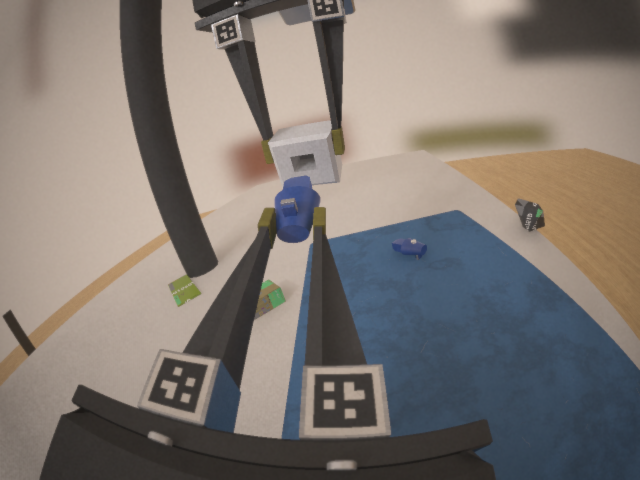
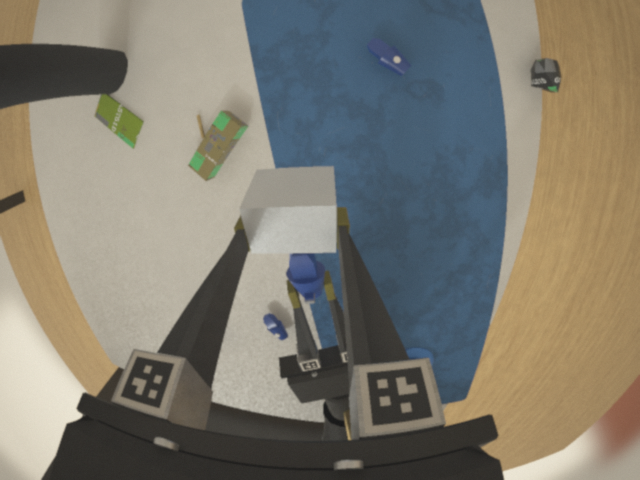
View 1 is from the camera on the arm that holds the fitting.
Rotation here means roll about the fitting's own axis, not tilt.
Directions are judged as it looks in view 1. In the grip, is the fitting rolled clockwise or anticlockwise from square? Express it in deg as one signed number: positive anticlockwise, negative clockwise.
9
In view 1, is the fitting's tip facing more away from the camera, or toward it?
Away
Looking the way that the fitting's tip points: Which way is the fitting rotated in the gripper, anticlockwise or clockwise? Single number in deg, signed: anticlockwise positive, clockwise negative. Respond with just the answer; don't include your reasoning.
9
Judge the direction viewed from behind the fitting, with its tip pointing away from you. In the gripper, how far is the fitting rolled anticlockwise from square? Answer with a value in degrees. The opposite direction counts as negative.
9
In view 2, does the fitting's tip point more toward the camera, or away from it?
Toward
